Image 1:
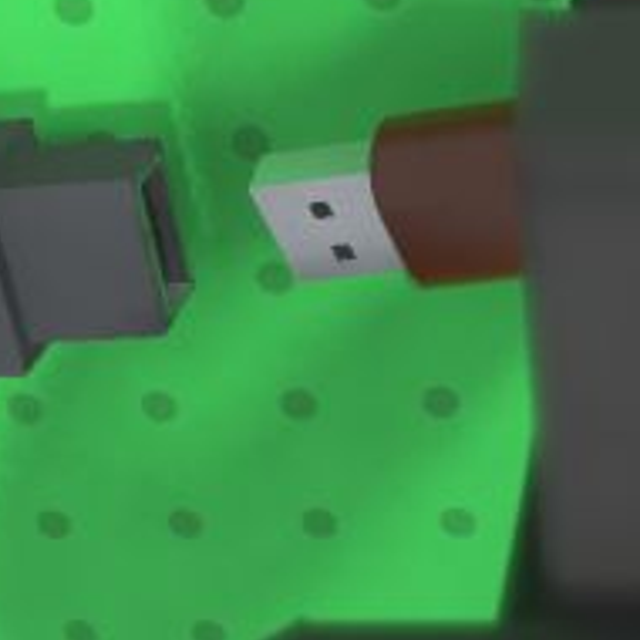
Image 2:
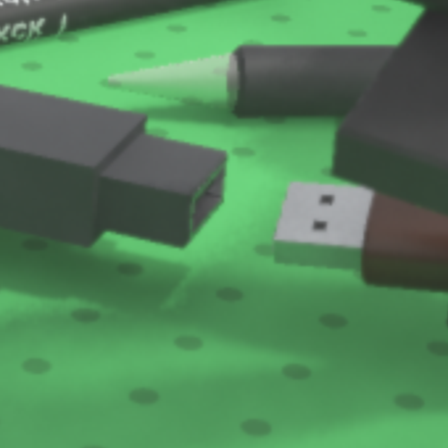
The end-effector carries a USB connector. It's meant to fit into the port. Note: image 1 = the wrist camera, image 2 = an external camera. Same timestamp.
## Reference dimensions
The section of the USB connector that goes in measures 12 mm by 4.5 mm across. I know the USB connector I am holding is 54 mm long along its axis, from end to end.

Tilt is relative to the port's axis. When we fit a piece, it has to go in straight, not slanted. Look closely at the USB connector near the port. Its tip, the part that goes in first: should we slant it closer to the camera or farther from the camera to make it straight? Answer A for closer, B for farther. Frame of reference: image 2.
B
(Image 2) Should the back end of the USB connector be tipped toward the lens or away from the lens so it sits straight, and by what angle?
Toward the lens, 3°
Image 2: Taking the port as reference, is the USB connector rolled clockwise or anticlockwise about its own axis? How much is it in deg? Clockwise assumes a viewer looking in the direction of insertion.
anticlockwise, 16°
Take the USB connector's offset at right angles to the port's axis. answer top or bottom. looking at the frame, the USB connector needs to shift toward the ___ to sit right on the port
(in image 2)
top
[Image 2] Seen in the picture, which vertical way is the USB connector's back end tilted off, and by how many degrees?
Up, 7°
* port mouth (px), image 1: [164, 235]
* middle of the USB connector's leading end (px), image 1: [279, 219]
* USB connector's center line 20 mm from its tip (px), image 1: [491, 192]
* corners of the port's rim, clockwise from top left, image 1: [159, 160], [188, 281], [170, 311], [139, 187]
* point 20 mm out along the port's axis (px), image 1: [381, 221]
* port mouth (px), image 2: [207, 199]
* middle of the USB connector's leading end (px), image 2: [281, 221]
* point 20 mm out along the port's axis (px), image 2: [350, 230]
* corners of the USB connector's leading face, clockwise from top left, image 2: [289, 180], [290, 205], [273, 264], [272, 239]
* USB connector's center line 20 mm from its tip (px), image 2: [431, 234]
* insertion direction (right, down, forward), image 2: [-0.92, -0.23, 0.33]
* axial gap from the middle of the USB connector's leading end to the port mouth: 10 mm
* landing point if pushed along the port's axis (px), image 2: [208, 205]
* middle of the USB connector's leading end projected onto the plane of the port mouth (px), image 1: [168, 227]
